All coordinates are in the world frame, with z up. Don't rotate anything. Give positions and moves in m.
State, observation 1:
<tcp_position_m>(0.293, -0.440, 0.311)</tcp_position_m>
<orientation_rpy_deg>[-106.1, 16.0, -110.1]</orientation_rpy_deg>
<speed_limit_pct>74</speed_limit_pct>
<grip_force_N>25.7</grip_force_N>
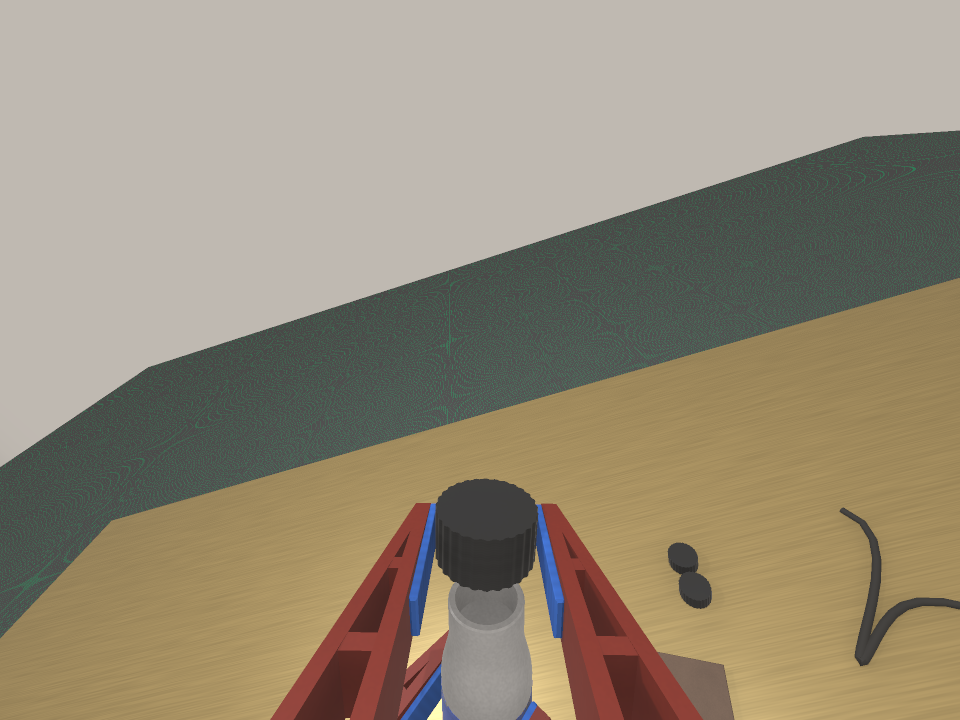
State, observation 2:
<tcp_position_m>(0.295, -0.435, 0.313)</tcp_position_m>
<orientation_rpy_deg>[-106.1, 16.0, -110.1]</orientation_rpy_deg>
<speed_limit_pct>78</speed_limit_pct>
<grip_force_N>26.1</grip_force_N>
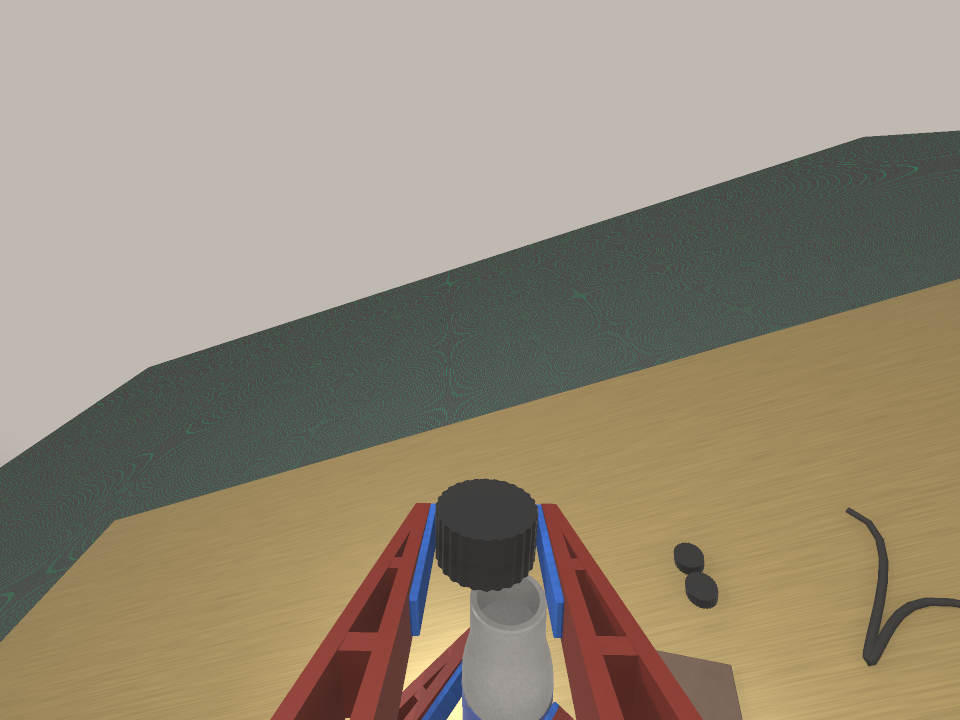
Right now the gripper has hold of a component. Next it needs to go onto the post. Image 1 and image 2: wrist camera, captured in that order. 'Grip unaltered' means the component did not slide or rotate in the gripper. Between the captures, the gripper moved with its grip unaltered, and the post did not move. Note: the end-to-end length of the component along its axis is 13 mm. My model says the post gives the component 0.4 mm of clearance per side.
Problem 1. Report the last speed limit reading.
78%
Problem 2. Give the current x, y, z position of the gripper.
(0.295, -0.435, 0.313)
